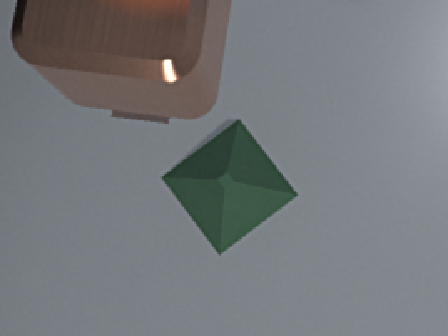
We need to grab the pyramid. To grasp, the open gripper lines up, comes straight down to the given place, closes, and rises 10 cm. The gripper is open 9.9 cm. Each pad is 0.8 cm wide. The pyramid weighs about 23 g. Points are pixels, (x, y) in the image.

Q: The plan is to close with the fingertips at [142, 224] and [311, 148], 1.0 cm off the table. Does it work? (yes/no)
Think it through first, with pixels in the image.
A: Way in: clear.
The fingers overlap it by 1.3 cm from their tips.
They meet a corner or a slope.
That's too steep for friction to hold.
Answer: no
